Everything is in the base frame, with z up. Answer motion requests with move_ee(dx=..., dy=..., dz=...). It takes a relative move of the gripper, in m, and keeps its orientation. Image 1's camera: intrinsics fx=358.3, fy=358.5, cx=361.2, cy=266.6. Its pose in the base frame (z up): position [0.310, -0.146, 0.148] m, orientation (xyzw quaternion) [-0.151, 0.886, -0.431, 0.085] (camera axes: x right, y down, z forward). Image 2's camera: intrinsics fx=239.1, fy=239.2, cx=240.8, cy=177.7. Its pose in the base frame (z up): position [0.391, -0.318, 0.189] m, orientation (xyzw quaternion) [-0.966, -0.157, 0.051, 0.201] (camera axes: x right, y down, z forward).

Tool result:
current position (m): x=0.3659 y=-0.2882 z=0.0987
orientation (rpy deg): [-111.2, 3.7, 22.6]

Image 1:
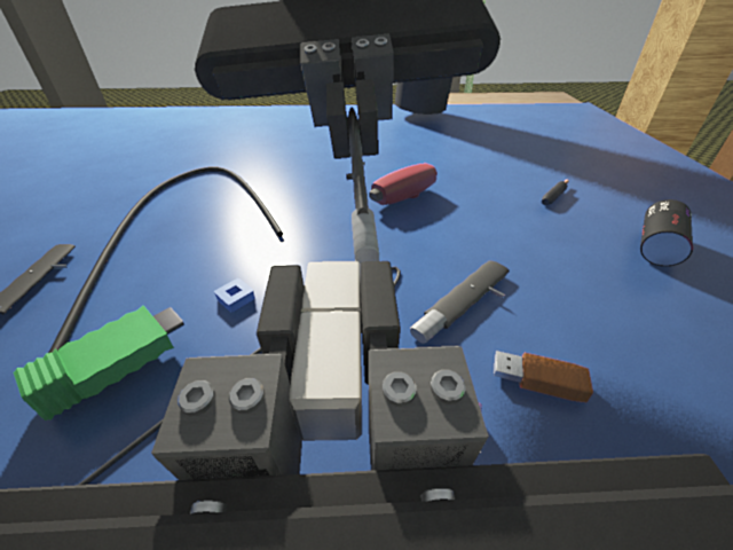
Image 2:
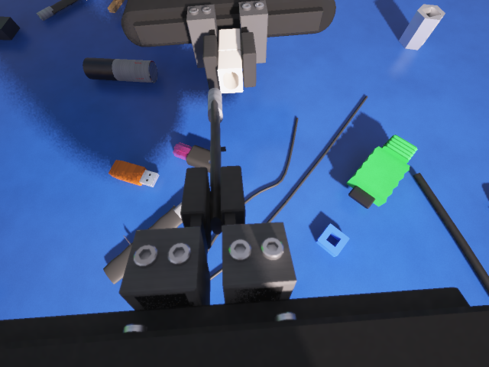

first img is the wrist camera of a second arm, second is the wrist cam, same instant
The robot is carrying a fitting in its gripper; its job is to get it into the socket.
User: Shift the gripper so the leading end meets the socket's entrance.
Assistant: move_ee(dx=0.0049, dy=0.0137, dz=-0.0003)
